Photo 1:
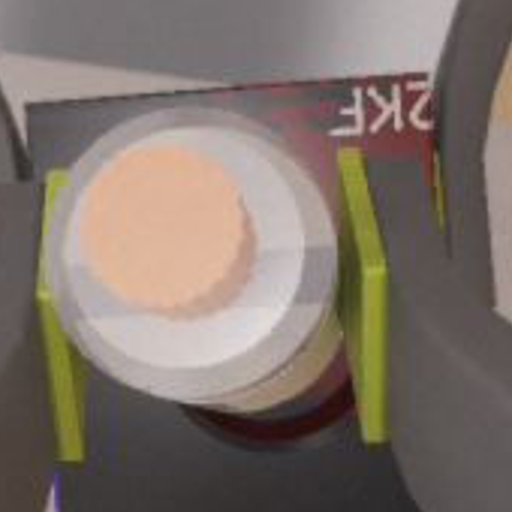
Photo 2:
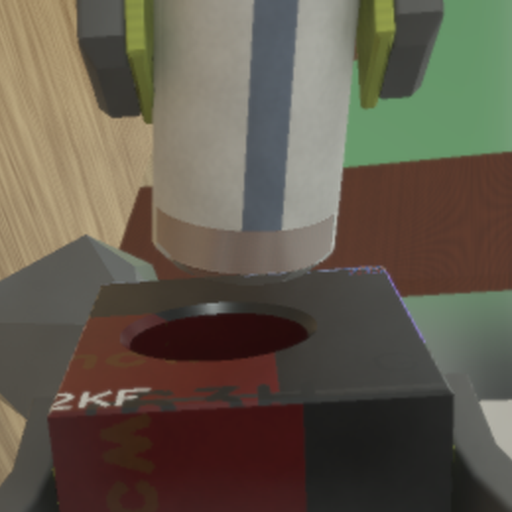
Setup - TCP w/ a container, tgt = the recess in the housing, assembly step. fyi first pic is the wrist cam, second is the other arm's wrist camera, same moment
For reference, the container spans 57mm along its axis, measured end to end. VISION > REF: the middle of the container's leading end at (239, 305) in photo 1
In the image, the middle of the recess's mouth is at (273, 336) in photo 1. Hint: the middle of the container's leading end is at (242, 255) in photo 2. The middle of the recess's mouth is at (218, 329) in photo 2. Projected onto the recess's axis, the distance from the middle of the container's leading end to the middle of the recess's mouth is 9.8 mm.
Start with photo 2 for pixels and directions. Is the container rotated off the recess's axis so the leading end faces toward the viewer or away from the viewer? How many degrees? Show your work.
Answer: If it were straight, the container would be seen about 77° from end-on
It's seen about 69° from end-on
Its tail end leans 77 - 69 = 8° toward the viewer, so its leading end points away from the viewer
Answer: 8° away
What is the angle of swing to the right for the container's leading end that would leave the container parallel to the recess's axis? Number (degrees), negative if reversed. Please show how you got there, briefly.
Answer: Leading end at (242, 255)
20 mm back along its center line: (251, 75)
If it were straight, that would be at (232, 72)
The difference has a component of 18.4 px to the right
At about 9.4 px/mm, that's 18.4 / 9.4 = 2.0 mm
Its tail end leans asin(2.0 / 20) = 6° that way, so its leading end points to the left
Answer: 6
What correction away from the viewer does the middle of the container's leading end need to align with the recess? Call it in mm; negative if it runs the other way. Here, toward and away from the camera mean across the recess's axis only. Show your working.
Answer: Leading end at (242, 255), recess at (218, 329)
Gap along the axis ≈ 9.8 mm
Pushed straight in, it lands at (246, 337)
Its miss has a component of 9.7 px toward the viewer
Scale that way ≈ 2.45 px/mm
Offset = 9.7 / 2.45 = 4.0 mm
Answer: 4.0
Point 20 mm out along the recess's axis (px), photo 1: (283, 351)
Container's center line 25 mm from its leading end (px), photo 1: (213, 278)
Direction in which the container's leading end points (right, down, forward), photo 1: [0.17, 0.07, 0.98]
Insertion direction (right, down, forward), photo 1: [0.06, -0.07, 1.00]
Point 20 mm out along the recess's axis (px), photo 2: (207, 162)
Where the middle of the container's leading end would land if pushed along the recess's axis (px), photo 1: (237, 300)
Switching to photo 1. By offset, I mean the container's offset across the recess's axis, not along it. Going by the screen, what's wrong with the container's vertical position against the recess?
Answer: It's high
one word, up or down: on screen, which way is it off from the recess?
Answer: up
